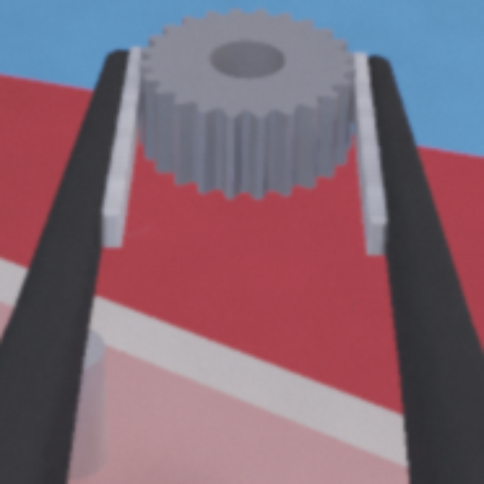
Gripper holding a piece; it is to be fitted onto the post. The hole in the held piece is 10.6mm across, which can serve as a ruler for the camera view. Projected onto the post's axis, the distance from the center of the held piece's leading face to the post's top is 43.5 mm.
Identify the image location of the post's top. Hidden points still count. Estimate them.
(73, 348)
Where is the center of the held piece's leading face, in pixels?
(245, 137)
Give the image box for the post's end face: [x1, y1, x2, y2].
[41, 326, 104, 370]
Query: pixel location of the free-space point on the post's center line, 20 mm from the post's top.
(68, 247)
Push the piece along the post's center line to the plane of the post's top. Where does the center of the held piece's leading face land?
(239, 370)
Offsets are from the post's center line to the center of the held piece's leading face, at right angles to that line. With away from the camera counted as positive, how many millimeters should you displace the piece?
6 mm
